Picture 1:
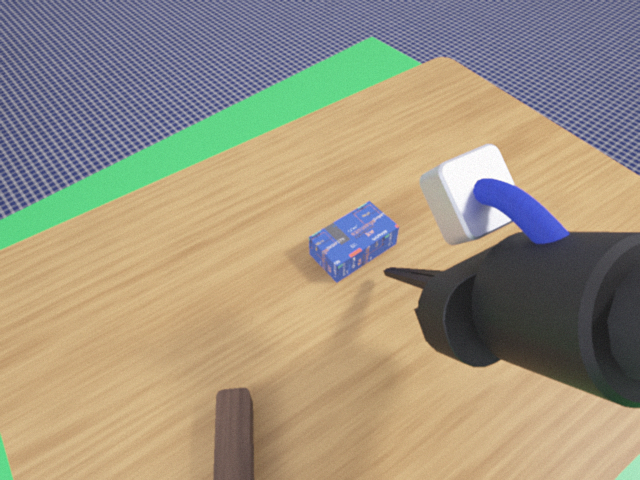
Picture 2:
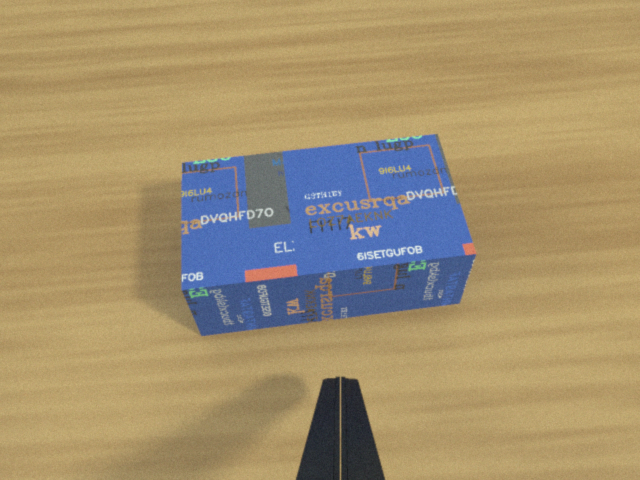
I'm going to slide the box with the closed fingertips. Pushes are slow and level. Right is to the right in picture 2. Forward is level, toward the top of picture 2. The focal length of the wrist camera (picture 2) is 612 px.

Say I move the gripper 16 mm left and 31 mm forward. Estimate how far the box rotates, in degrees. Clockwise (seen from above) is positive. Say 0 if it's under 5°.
14

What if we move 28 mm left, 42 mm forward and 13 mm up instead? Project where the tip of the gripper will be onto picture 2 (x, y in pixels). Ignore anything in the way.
[216, 197]

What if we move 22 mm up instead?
[340, 341]

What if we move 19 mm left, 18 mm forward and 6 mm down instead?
[258, 324]

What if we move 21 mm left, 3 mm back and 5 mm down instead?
[245, 409]

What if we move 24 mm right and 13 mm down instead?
[443, 406]
